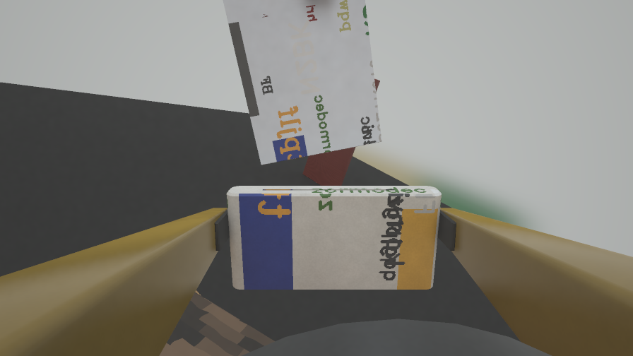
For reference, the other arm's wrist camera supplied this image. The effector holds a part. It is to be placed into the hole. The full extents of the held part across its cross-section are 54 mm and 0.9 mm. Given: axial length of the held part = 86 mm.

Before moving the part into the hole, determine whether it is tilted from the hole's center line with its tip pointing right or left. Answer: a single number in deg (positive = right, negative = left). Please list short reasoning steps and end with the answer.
Tip at (321, 153)
50 mm back along its center line: (300, 32)
If it were straight, that would be at (322, 31)
The difference has a component of 21.2 px left
At about 2.5 px/mm, that's 21.2 / 2.5 = 8.5 mm
Its tail end leans asin(8.5 / 50) = 10° that way, so its tip points right
Answer: 10
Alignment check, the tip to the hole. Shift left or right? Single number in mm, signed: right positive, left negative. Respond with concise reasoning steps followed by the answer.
Tip at (321, 153), hole at (328, 189)
Gap along the axis ≈ 12.6 mm
Pushed straight in, it lands at (321, 180)
Its miss has a component of 6.9 px left
Scale that way ≈ 2.32 px/mm
Offset = 6.9 / 2.32 = 3.0 mm
Answer: 3.0
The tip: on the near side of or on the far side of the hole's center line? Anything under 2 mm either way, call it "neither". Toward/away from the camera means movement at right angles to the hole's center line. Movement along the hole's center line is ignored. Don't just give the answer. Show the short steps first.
Tip at (321, 153), hole at (328, 189)
Gap along the axis ≈ 12.6 mm
Pushed straight in, it lands at (321, 180)
Its miss has a component of 8.8 px to the far side
Scale that way ≈ 0.66 px/mm
Offset = 8.8 / 0.66 = 13.3 mm
Answer: Far side
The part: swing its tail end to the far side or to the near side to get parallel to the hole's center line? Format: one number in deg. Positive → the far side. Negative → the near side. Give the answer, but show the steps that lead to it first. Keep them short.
If it were straight, the part would be seen about 79° from end-on
It's seen about 75° from end-on
Its tail end leans 79 - 75 = 4° to the near side, so its tip points to the far side
Answer: 4
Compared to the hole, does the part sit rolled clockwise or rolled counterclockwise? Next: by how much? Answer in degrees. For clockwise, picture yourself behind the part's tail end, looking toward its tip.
Counterclockwise, 5 degrees
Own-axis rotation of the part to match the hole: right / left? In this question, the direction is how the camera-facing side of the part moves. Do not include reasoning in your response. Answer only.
Left
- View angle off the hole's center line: 73 degrees
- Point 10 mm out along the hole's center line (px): (328, 166)
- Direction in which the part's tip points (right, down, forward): [0.17, 0.93, 0.32]
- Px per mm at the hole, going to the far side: 0.7
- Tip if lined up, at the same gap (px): (328, 159)
